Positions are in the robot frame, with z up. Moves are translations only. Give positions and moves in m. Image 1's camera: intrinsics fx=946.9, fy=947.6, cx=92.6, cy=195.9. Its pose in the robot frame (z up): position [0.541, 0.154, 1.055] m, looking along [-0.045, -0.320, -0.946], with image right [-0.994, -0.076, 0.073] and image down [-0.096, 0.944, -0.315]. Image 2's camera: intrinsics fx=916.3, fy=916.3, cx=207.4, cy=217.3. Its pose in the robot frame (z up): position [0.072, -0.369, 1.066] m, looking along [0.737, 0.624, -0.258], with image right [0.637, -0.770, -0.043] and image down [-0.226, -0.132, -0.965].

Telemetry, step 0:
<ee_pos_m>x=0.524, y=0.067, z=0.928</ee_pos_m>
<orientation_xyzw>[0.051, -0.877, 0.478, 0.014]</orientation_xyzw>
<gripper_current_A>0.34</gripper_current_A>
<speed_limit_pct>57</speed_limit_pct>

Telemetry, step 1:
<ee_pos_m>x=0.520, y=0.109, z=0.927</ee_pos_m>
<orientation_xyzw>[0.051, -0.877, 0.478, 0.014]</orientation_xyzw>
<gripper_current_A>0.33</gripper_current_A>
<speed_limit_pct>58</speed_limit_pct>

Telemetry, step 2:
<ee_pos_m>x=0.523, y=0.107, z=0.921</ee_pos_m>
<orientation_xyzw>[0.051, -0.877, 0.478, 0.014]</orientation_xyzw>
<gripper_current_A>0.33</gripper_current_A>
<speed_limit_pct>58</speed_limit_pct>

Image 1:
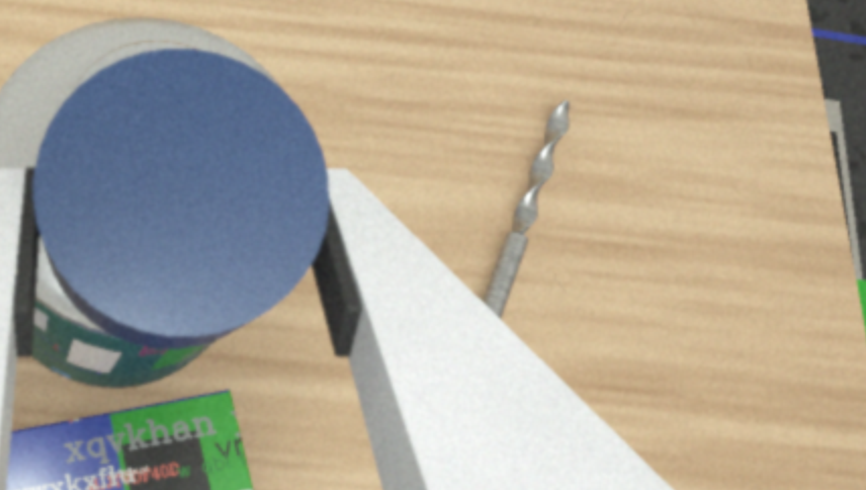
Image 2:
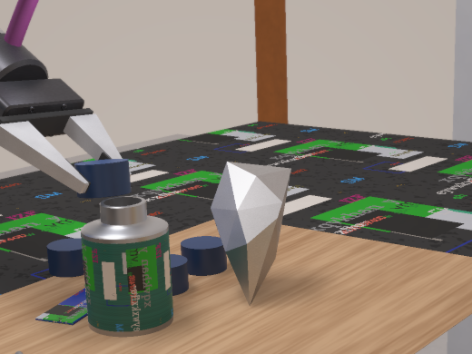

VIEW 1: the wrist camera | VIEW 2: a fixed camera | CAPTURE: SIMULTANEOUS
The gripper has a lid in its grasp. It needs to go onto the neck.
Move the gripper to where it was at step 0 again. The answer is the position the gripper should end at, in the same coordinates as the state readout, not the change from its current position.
x=0.524, y=0.067, z=0.928
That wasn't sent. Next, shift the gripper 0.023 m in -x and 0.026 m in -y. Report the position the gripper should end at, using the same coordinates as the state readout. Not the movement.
x=0.500, y=0.081, z=0.921
